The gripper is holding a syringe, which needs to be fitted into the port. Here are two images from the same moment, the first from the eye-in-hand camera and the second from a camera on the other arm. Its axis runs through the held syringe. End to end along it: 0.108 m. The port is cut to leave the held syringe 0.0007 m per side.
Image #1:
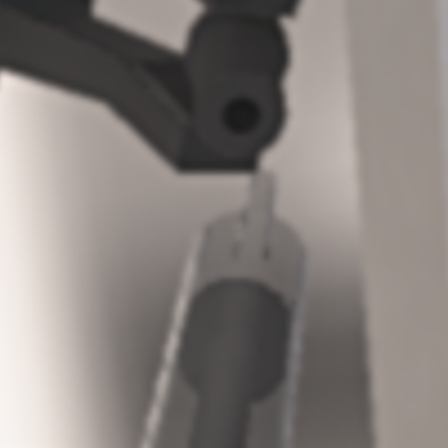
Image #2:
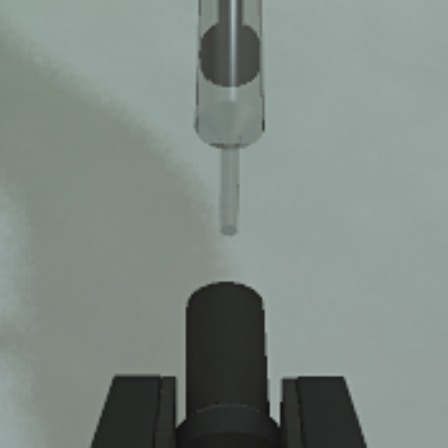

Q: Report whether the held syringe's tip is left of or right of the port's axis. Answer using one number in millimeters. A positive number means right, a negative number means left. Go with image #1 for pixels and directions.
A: 2.2

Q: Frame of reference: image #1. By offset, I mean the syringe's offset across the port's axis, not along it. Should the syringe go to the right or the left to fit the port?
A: It should go to the left.

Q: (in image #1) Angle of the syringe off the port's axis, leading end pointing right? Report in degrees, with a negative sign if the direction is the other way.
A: 6

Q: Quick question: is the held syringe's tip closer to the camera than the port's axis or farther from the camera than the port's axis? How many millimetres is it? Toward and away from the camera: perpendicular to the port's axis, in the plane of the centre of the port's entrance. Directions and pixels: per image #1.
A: 1.9 mm farther

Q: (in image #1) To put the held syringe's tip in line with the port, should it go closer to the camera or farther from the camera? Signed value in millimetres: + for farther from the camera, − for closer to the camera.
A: -1.9

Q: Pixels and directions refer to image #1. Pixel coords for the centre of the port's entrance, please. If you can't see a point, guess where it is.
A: (241, 115)

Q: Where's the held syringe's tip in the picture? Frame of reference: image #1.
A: (263, 180)

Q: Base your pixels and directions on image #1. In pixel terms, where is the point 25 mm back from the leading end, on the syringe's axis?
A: (248, 266)

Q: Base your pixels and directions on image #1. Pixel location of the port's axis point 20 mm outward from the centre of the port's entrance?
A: (245, 172)

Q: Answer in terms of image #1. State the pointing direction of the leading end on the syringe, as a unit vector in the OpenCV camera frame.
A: [0.10, -0.46, 0.88]

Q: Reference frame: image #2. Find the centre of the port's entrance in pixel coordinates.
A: (225, 304)

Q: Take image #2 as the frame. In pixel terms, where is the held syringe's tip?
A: (229, 230)

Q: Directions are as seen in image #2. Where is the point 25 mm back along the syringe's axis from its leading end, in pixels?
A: (229, 123)

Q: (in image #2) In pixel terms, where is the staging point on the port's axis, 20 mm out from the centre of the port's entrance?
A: (222, 213)

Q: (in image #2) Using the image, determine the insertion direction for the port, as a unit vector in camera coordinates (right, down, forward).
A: [0.00, 0.76, -0.65]

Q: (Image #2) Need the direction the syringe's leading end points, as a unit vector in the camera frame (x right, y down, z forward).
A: [-0.02, 0.82, -0.58]

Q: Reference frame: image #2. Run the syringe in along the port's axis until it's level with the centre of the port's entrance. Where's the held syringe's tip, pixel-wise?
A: (231, 315)

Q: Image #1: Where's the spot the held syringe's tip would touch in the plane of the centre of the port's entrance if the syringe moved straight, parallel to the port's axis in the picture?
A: (259, 127)
